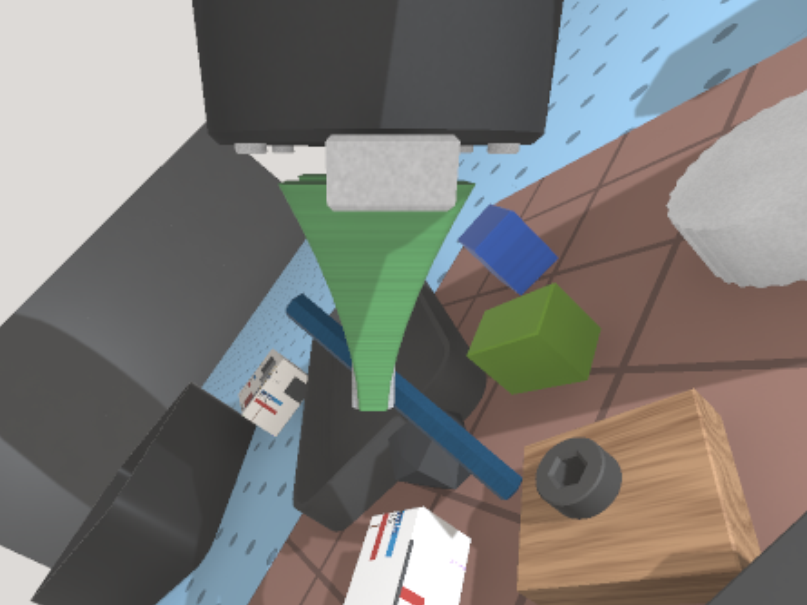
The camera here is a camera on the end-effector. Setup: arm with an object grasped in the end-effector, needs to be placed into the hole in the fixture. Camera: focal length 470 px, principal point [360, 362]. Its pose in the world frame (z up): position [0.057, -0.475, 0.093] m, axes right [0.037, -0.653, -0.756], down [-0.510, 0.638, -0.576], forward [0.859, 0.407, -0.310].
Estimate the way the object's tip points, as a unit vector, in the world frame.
[-0.45, -0.15, -0.88]

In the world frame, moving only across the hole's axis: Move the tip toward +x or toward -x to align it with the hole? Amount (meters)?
-x, 0.001 m

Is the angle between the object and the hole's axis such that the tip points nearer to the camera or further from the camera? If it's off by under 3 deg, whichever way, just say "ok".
nearer

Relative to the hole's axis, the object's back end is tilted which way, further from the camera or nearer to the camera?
further

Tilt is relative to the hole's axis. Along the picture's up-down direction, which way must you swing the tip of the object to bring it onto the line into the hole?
Upward

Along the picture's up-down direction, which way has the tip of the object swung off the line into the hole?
Downward

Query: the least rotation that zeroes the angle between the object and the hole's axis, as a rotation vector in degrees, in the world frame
[9, -27, 0]

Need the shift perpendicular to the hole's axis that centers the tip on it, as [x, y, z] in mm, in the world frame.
[-0.8, -11.9, 0.0]

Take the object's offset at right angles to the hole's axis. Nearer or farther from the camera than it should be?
farther

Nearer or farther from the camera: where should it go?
nearer

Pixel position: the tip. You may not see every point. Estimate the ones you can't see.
[513, 490]

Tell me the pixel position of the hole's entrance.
[567, 469]

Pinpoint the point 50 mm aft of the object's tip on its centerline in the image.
[343, 346]

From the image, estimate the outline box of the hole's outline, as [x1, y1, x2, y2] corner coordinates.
[552, 454, 582, 484]

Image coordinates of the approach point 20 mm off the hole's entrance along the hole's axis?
[503, 417]

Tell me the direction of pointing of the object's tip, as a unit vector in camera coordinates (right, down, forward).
[0.75, 0.64, -0.17]

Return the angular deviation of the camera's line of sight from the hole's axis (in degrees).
46 deg

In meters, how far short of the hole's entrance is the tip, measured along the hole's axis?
0.003 m

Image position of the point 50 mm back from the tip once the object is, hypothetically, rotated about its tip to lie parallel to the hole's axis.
[337, 358]

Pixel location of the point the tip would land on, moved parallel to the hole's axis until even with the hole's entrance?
[521, 496]
